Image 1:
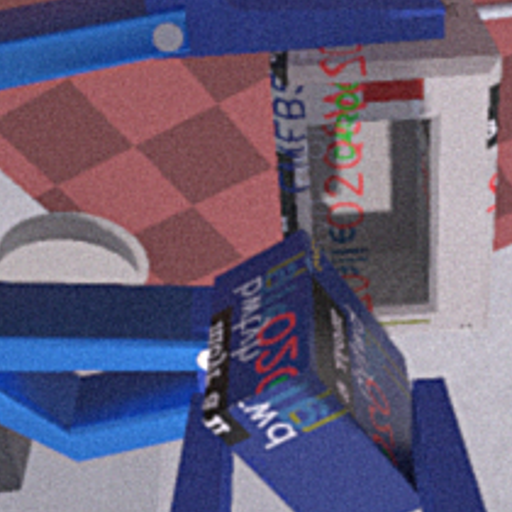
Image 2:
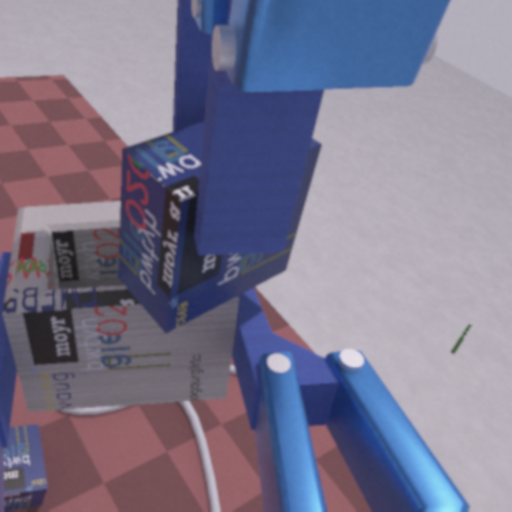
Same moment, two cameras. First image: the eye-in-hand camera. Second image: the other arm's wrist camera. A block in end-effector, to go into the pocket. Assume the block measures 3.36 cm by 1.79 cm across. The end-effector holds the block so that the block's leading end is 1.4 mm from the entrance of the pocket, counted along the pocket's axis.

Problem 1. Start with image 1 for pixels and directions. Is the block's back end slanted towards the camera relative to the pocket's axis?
no
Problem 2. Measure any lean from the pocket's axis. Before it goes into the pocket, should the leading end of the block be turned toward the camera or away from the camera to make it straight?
away
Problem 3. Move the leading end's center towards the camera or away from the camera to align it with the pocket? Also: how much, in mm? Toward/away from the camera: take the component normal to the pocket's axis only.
towards, 16.9 mm
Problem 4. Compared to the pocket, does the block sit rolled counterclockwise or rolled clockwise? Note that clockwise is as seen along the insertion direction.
counterclockwise
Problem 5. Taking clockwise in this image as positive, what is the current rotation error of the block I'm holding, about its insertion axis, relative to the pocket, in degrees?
-29.7°
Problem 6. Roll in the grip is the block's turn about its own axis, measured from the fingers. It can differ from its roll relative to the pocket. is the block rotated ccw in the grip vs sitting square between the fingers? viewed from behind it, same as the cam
yes
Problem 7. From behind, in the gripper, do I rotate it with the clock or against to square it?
with
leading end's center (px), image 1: (312, 317)
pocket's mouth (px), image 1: (371, 223)
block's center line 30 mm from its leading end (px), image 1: (319, 443)
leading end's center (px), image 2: (202, 274)
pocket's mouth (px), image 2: (123, 250)
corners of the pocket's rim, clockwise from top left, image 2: (50, 227), (191, 218), (203, 276), (46, 286)
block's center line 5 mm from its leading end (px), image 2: (205, 258)
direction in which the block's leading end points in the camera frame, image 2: [-0.03, 0.80, 0.60]
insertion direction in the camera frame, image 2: [0.04, 0.79, 0.61]
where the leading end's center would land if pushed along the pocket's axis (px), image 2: (202, 279)
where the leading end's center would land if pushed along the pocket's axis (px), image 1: (312, 312)
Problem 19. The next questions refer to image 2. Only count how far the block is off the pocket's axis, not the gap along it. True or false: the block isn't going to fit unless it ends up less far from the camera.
False
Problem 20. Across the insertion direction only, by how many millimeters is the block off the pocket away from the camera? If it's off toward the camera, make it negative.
-8.8 mm
